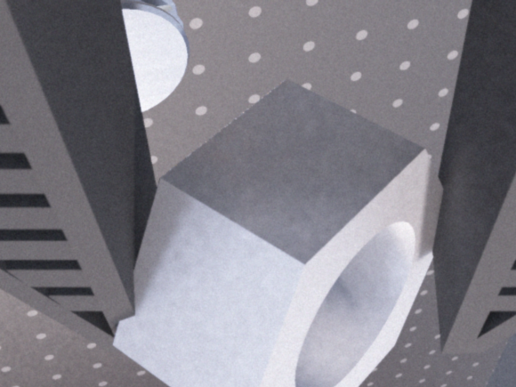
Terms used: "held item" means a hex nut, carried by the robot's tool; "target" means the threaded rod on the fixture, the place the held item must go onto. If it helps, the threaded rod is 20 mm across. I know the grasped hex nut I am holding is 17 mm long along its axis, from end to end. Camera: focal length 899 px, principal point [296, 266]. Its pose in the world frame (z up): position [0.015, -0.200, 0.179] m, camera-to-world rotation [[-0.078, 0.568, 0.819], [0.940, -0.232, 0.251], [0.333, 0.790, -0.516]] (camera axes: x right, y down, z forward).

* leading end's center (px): [232, 236]
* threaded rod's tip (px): [118, 67]
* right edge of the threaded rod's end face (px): [185, 44]
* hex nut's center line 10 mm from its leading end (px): [304, 279]
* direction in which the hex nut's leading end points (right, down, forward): [-0.79, -0.48, 0.39]
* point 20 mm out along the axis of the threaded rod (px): [158, 183]
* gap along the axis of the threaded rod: 31 mm
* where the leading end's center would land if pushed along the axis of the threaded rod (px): [160, 49]

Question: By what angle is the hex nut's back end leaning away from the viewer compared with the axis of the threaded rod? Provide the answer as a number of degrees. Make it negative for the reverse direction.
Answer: -1

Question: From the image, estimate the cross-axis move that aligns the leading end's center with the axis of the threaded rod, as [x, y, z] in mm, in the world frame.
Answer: [1.7, -5.6, 0.0]

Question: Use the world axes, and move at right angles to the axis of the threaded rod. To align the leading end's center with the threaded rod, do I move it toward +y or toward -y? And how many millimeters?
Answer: 6 mm -y

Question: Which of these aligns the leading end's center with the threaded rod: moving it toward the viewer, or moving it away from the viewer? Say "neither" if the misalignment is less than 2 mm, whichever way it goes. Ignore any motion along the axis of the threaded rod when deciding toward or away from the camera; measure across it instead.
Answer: neither

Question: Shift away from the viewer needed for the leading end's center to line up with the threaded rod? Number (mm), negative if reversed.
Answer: +1

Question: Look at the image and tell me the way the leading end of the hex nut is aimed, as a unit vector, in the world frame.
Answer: [0.11, -0.53, -0.84]

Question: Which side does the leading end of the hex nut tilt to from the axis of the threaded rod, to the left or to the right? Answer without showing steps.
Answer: left

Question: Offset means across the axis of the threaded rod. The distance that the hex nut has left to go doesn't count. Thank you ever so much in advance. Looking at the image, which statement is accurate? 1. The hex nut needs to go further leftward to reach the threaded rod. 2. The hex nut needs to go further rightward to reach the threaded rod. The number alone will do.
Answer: 1

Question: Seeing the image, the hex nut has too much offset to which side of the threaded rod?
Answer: The right
